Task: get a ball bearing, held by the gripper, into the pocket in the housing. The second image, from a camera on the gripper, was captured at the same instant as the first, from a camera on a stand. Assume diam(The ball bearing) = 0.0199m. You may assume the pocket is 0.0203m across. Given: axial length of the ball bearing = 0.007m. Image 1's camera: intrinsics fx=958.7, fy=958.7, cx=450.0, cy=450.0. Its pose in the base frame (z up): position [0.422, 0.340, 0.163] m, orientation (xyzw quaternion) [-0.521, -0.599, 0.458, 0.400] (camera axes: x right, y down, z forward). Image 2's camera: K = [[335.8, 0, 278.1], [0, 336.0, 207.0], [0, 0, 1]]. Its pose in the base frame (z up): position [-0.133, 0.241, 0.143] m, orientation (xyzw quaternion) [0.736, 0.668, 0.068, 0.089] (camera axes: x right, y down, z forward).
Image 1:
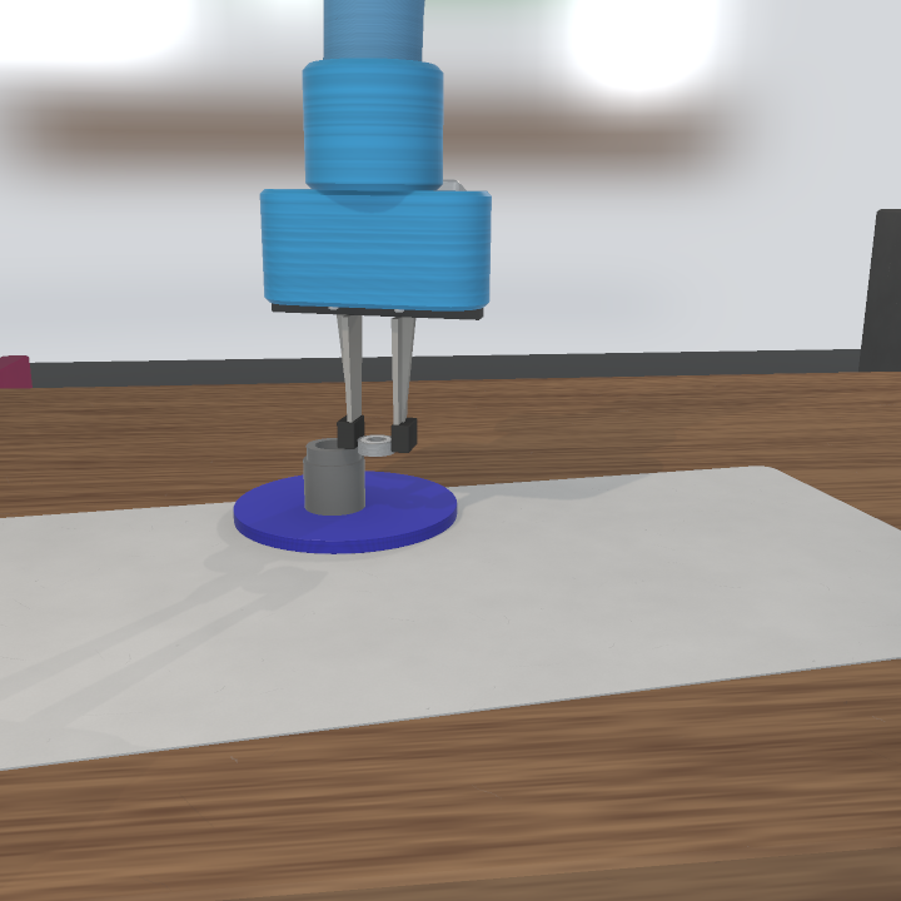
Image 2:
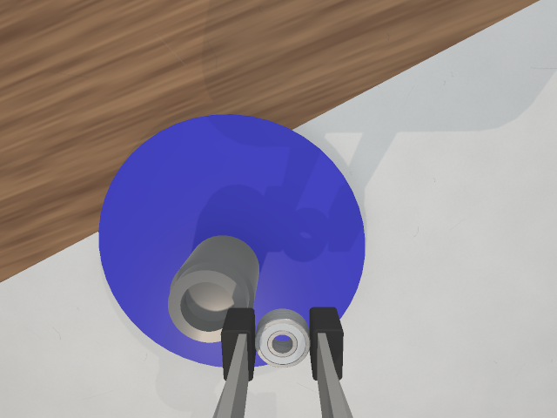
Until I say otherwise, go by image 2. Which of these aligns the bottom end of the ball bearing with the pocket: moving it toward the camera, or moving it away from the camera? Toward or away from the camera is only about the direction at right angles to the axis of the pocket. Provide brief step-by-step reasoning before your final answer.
Image 2: leading end at x=282, y=332, pocket at x=207, y=307
Image 1: leading end at x=376, y=451, pocket at x=333, y=444
Let g be the gap along the axis, d the offset away from image 2's camera, and s the offset to the right in image 2
s ≈ 29.4 mm
In image 2 it looks -1.8 mm out along the axis: 0.53 g + 0.83 d - 0.18 s = -1.8
In image 1 it looks -4.5 mm out along the axis: 0.97 g - 0.21 d - 0.14 s = -4.5
Solving: g = 0.5 mm, d = 3.9 mm
Final answer: toward
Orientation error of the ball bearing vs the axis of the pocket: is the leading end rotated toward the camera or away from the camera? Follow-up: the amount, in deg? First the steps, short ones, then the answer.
Leading end at x=282, y=332
10 mm back along its center line: x=282, y=349
If it were straight, that would be at x=282, y=349
The difference has a component of 0.0 px toward the camera
At about 2.55 px/mm, that's 0.0 / 2.55 = 0.0 mm
Its rear end leans asin(0.0 / 10) = 0° that way
Final answer: 0°
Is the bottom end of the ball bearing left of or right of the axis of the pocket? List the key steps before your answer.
Leading end at x=282, y=332, pocket at x=207, y=307
Gap along the axis ≈ 0.3 mm
Pushed straight in, it lands at x=282, y=332
Its miss has a component of 78.6 px right
Scale that way ≈ 2.67 px/mm
Offset = 78.6 / 2.67 = 29.4 mm
Final answer: right
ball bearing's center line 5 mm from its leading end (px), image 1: x=376, y=442
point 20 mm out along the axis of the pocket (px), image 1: x=332, y=408
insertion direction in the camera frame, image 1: [0.00, 0.97, 0.26]
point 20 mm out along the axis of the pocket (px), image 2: x=193, y=339
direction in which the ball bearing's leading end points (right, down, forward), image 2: [0.02, -0.22, 0.98]
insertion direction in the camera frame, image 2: [0.02, -0.22, 0.98]
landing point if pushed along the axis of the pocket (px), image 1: x=376, y=452
